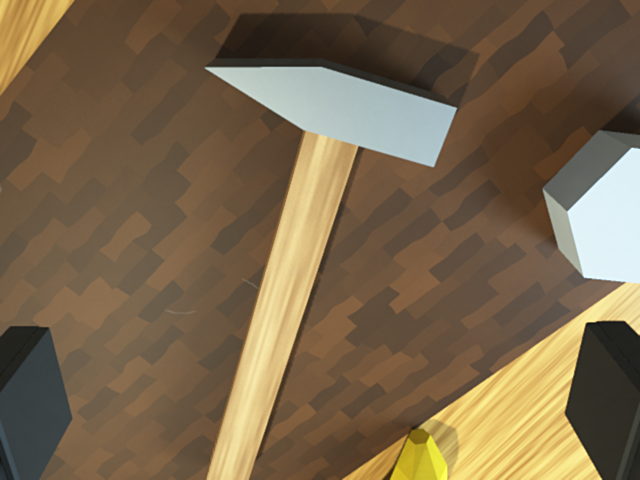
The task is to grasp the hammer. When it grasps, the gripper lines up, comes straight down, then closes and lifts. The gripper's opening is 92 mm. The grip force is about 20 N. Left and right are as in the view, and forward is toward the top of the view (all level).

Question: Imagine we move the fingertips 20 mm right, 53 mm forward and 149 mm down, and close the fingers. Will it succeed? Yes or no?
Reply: No

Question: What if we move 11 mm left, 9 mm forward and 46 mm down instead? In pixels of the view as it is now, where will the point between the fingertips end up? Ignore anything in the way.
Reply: [272, 222]

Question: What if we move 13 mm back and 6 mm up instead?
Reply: [318, 450]
